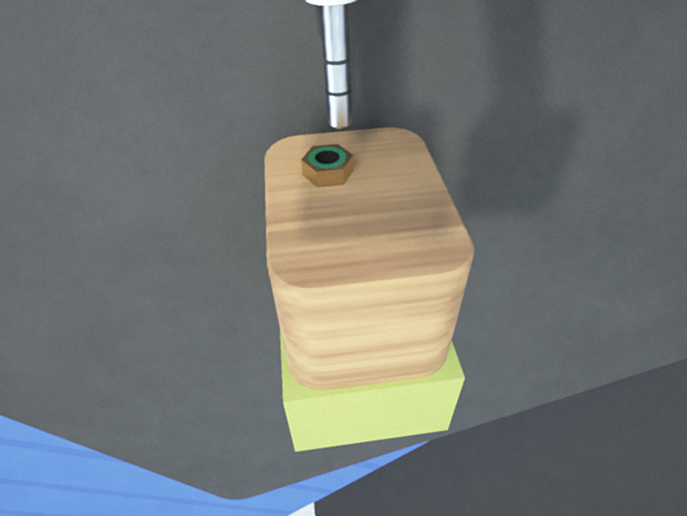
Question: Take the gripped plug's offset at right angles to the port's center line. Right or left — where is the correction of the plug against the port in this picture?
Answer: Left
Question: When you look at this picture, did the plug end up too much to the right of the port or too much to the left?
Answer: right
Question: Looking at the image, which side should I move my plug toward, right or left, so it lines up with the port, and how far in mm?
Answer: Left, 3.8 mm
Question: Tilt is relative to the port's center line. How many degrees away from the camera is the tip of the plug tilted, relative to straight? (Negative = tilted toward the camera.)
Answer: -2°
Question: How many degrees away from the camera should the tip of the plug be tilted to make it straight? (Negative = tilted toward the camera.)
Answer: 2°
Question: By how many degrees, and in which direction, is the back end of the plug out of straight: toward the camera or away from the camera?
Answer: 2°, away from the camera
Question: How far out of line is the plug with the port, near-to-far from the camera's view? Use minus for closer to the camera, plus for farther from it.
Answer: +4.0 mm
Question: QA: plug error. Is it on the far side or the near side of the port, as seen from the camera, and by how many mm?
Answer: Far side, 4.0 mm
